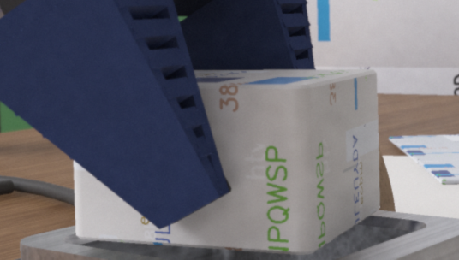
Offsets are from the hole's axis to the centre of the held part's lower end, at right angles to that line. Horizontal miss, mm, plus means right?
-2.4 mm
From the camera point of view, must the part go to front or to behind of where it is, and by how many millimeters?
To behind, 2.0 mm
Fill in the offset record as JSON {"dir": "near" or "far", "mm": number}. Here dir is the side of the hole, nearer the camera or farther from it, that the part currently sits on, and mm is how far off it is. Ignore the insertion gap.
{"dir": "near", "mm": 2.0}
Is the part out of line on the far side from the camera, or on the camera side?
On the camera side, 2.0 mm.
